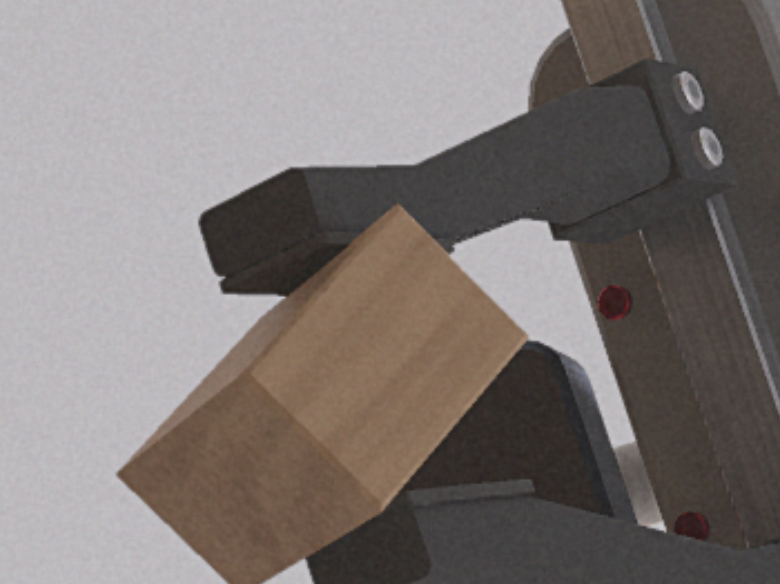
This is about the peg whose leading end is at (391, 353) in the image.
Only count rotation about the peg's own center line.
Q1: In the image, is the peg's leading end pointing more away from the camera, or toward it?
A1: toward
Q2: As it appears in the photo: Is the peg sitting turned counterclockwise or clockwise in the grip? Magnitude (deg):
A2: counterclockwise, 31.4 degrees
